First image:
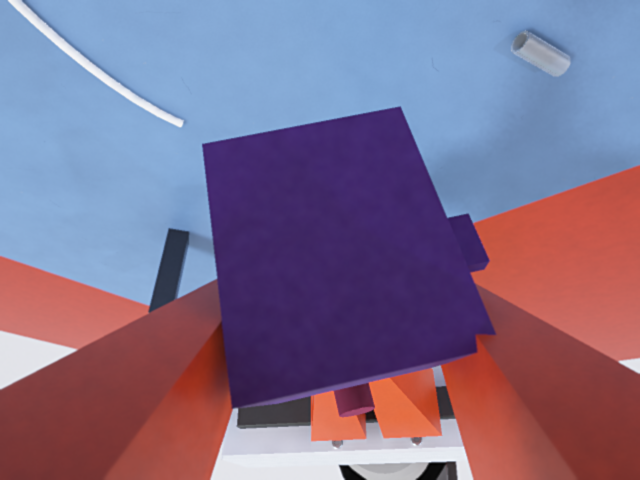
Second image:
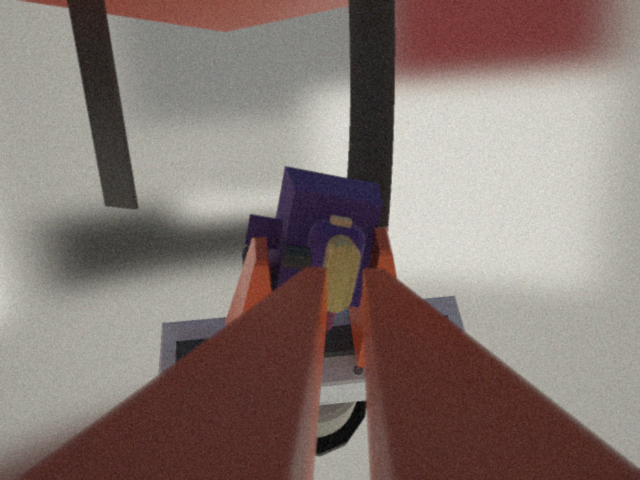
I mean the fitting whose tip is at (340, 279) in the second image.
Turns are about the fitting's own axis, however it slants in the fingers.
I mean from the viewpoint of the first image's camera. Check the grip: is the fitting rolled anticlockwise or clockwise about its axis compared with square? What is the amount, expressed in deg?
anticlockwise, 15°
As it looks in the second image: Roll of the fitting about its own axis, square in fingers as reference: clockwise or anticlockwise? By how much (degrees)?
clockwise, 15°
